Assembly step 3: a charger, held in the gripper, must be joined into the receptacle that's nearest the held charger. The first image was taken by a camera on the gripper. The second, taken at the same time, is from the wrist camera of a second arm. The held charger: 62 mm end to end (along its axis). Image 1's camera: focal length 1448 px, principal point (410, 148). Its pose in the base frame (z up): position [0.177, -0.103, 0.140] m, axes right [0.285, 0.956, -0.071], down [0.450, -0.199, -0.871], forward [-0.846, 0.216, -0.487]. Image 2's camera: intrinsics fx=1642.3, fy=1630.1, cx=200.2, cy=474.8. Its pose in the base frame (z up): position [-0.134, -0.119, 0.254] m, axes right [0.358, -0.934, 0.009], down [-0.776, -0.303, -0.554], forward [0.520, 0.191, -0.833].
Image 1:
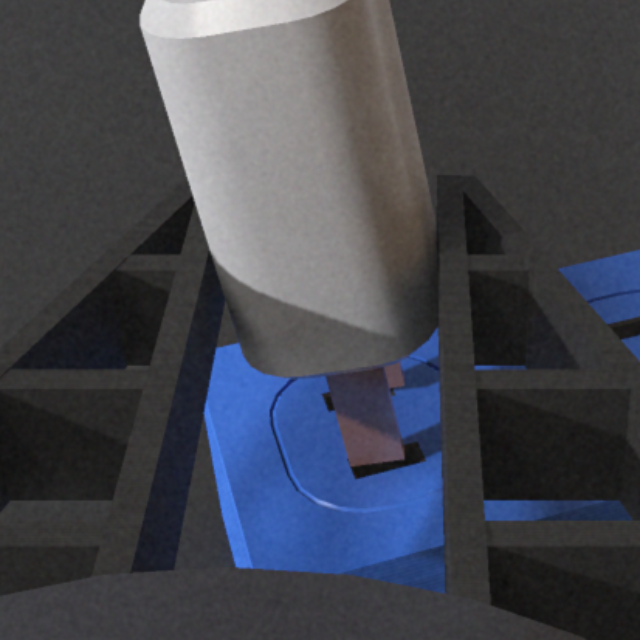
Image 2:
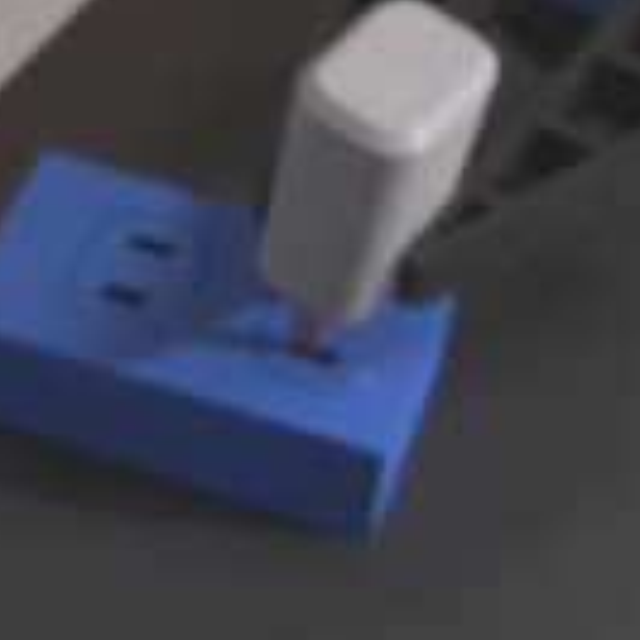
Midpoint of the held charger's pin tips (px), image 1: (379, 423)
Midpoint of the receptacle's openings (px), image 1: (372, 426)
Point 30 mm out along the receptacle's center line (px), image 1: (349, 211)
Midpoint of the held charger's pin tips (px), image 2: (324, 321)
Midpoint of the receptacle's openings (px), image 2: (327, 327)
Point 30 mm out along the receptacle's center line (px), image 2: (340, 210)
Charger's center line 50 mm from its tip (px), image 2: (384, 124)
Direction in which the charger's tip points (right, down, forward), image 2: [-0.12, 0.51, 0.85]
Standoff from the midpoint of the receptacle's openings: 0.7 mm
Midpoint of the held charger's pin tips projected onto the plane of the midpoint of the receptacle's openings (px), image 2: (323, 323)
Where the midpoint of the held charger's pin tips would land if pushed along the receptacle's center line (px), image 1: (379, 427)
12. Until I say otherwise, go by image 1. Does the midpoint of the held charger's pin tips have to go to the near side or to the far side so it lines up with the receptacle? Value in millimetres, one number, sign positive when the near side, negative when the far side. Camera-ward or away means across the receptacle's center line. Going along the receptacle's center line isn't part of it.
-0.4
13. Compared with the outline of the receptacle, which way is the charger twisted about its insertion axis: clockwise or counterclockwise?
It's twisted clockwise.
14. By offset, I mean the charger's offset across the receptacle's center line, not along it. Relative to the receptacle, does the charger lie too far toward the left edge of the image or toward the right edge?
It lies too far toward the right edge.
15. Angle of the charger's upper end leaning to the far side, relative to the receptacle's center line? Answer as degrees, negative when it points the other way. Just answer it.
-1
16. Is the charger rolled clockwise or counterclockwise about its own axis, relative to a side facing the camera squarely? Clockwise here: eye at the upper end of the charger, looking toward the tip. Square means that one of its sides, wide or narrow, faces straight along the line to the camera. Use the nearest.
Clockwise
